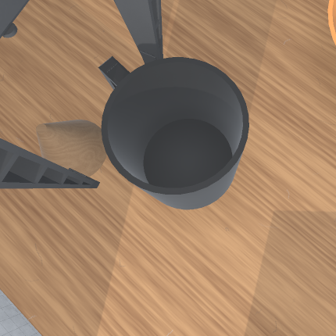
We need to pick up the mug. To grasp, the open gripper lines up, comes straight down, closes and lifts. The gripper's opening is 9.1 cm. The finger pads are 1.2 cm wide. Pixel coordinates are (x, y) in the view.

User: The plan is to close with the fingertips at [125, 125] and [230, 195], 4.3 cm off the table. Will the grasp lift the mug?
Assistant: Yes
